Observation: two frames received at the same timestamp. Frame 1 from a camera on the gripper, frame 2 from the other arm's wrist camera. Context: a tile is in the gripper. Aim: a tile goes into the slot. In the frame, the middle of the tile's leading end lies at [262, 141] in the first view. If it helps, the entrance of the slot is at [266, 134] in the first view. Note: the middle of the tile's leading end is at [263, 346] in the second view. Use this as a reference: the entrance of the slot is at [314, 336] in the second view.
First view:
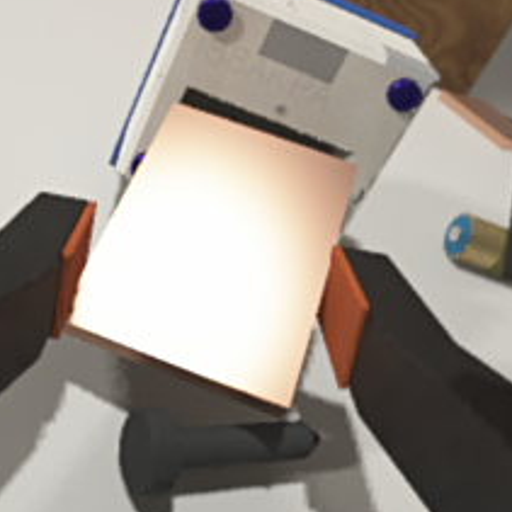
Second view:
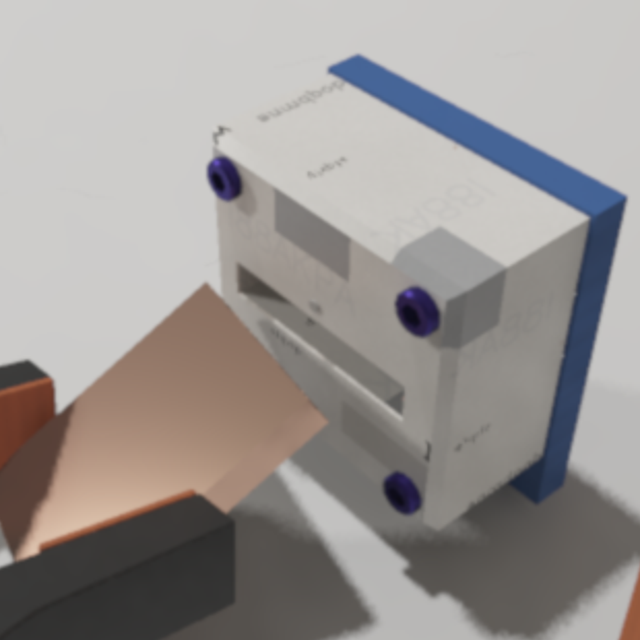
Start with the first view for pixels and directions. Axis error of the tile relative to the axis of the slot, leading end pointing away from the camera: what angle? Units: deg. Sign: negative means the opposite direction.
-21
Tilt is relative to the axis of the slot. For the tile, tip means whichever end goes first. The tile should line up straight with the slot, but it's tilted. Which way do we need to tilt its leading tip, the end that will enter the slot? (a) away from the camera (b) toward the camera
a
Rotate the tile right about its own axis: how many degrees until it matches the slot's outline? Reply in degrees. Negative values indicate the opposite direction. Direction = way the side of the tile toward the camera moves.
13
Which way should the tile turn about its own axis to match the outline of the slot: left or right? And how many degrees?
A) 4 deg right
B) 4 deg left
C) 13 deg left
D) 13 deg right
D
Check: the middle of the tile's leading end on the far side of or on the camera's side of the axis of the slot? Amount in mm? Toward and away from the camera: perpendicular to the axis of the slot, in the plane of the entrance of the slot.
2 mm to the camera's side
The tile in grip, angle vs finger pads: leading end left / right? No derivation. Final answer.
Right
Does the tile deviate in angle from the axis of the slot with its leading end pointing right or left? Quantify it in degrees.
22 deg right
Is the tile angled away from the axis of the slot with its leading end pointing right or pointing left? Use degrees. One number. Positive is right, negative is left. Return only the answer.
22
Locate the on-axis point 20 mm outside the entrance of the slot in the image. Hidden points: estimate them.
[272, 181]
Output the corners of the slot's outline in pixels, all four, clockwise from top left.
[187, 86], [354, 154], [340, 178], [176, 112]
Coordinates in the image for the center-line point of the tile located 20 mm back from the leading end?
[228, 224]
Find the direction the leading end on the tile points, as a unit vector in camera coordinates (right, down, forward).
[0.34, -0.73, 0.59]
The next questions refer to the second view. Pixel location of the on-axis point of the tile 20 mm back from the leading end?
[161, 436]
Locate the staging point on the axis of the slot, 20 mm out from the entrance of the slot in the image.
[208, 398]
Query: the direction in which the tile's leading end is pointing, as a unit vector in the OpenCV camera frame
[0.75, -0.67, -0.02]
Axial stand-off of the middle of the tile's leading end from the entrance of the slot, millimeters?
8 mm
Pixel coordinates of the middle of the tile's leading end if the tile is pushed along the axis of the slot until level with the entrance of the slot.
[305, 322]
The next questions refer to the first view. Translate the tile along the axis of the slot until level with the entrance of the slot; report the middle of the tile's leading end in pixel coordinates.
[260, 123]
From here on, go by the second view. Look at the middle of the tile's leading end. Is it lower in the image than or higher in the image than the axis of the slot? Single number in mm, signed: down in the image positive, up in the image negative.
-3
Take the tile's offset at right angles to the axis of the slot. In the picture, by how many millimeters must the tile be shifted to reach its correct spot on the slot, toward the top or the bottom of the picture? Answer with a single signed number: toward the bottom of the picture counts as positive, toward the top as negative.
+3 mm
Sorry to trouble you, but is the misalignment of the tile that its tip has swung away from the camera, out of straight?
No
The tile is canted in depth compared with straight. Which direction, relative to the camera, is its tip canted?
Toward the camera
